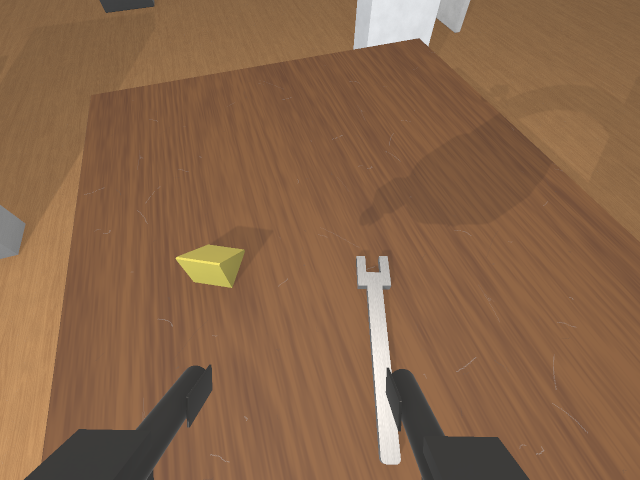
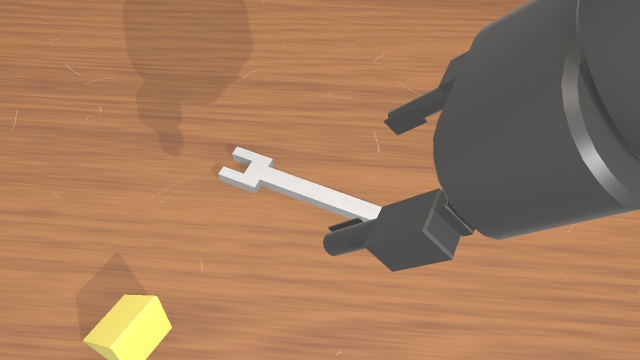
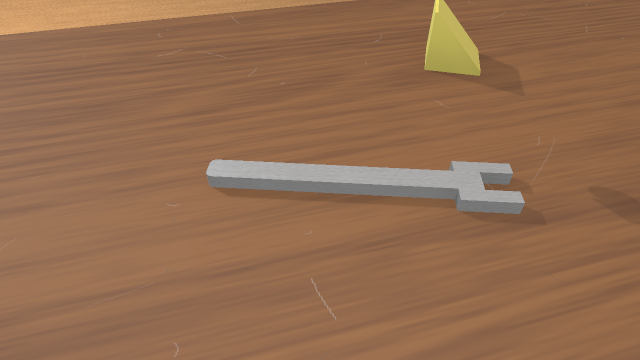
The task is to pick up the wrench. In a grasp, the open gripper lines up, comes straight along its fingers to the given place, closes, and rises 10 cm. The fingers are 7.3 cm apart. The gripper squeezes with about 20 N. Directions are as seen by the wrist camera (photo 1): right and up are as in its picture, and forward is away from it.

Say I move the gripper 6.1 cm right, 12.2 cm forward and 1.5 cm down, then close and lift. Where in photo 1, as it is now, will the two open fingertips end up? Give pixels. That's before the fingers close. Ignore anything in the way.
(338, 328) and (428, 330)

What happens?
It's held firmly, and lifts cleanly.
